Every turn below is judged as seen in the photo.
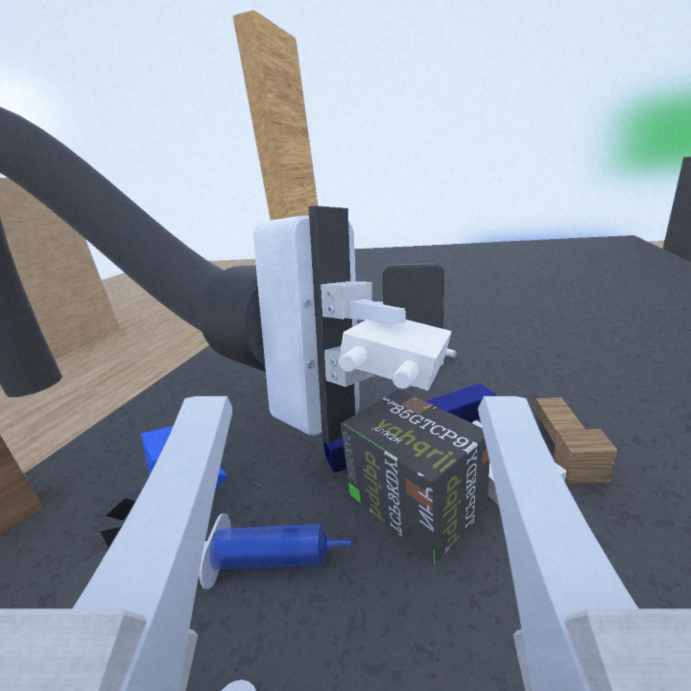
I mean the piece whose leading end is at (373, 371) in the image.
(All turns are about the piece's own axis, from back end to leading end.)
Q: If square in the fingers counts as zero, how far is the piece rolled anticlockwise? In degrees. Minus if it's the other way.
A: -13
